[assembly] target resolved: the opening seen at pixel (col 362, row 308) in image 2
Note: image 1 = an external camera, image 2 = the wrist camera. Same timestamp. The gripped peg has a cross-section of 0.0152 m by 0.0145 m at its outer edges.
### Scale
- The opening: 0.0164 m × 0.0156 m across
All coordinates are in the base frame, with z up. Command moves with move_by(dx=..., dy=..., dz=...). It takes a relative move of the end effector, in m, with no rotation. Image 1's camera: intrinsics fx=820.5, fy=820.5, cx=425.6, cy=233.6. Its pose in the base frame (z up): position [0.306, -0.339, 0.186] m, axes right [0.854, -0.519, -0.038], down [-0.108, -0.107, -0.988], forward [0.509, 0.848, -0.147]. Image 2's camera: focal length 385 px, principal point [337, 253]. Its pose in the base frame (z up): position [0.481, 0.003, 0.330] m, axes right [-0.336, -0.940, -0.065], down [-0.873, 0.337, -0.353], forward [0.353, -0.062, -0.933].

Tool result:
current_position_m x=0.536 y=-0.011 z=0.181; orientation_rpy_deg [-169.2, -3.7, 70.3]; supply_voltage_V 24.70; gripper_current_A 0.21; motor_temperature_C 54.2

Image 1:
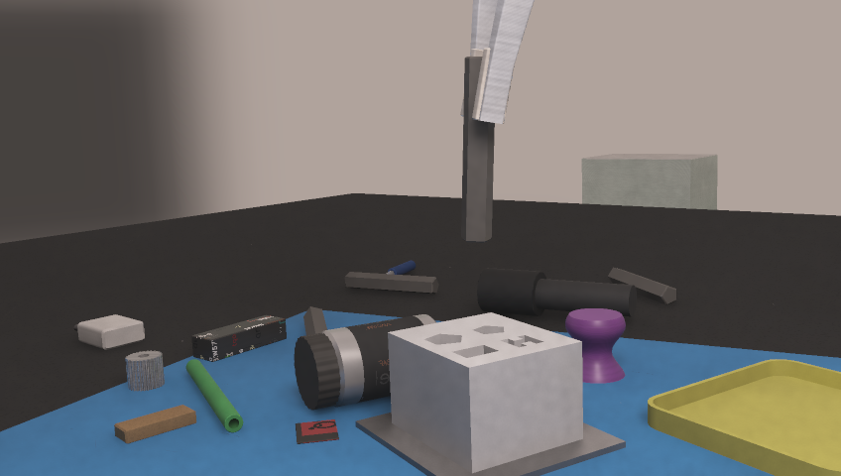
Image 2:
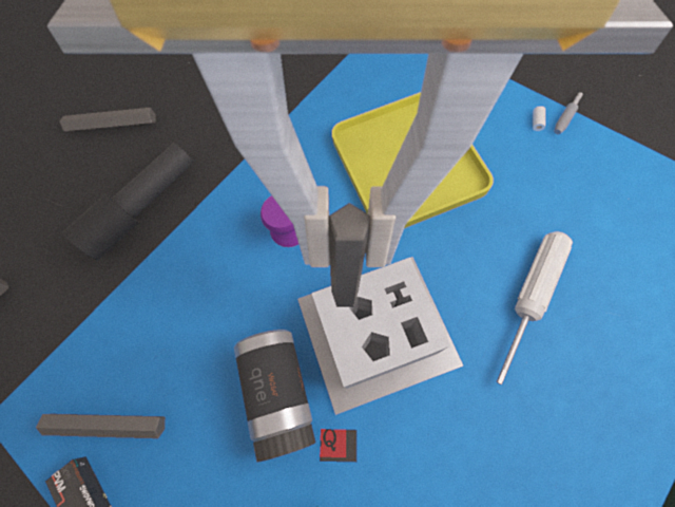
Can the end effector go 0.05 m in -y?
move_by(dx=0.000, dy=-0.050, dz=0.000)
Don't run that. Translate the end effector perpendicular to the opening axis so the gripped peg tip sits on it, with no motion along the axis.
move_by(dx=0.000, dy=-0.010, dz=0.000)
